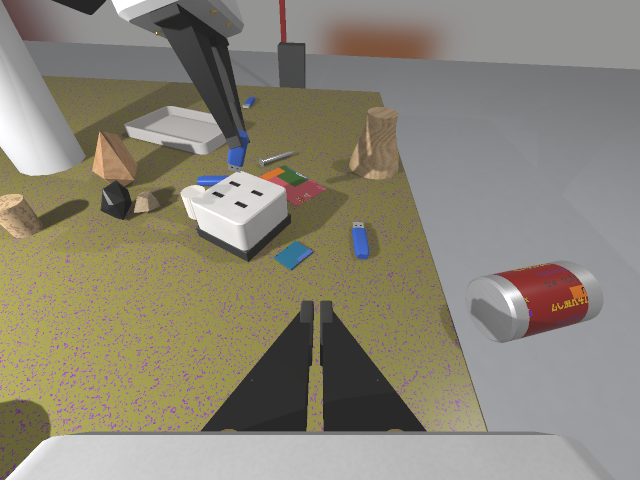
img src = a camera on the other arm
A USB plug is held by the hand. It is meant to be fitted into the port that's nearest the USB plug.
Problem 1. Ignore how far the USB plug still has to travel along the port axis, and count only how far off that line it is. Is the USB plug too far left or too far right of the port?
right

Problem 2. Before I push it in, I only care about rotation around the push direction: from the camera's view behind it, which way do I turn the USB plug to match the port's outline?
Clockwise

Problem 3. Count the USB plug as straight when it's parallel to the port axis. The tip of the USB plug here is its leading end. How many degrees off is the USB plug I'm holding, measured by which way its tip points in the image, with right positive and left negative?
-12°

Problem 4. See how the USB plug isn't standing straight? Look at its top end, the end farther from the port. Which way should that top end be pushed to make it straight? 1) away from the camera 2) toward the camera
1

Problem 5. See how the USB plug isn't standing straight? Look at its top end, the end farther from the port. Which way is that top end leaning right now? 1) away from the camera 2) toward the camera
2

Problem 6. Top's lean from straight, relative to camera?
26° toward the camera.
